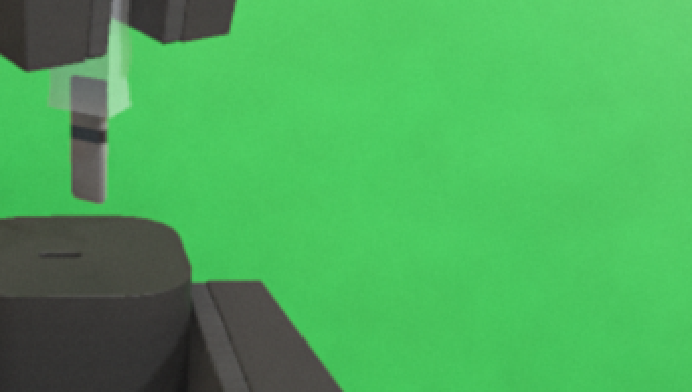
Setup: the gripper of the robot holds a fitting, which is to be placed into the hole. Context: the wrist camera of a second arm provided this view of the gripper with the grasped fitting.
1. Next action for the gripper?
Swing the fitting's tail end 7 degrees to the far side, pivoting on its tip. Roll it 33 degrees counterclockwise, as seen from its tail end. Shift the fitting 3 mm left and 1 mm to the near side. Then guide it straight in.

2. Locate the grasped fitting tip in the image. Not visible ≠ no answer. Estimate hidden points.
[88, 199]

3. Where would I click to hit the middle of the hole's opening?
[60, 254]

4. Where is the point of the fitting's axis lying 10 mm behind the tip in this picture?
[88, 113]

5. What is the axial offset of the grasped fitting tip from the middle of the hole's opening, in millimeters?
6 mm

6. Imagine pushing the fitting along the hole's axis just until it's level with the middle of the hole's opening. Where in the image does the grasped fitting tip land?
[88, 250]

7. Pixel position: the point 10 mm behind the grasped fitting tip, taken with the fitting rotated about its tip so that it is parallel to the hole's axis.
[88, 110]

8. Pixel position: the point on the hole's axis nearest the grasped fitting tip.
[59, 202]
